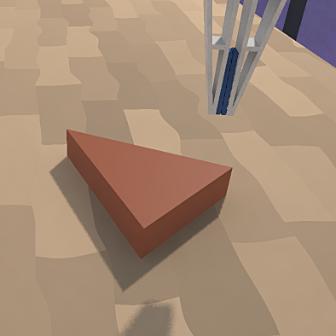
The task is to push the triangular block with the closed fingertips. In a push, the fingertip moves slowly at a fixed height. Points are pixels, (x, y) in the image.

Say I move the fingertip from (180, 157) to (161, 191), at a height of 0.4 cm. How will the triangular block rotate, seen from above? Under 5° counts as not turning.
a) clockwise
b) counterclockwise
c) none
a
